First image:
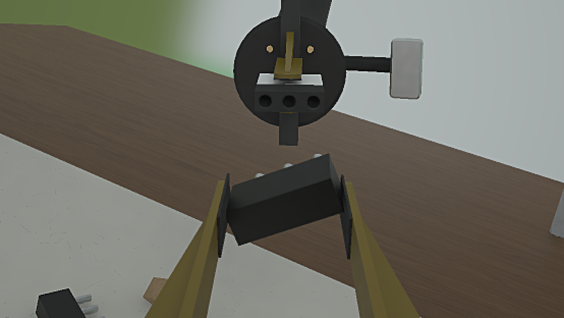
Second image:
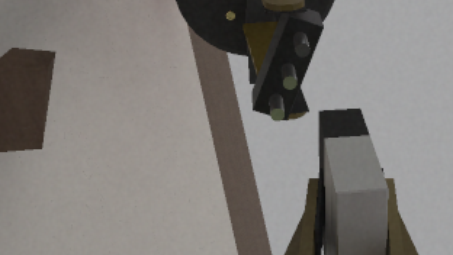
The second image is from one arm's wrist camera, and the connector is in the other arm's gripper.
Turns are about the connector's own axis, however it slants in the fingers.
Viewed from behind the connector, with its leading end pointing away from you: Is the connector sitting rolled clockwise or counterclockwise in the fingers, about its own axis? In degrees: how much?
counterclockwise, 22°

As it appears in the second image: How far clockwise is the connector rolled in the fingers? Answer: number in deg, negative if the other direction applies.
22

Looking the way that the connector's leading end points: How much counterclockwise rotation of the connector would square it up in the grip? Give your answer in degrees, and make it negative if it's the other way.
-22
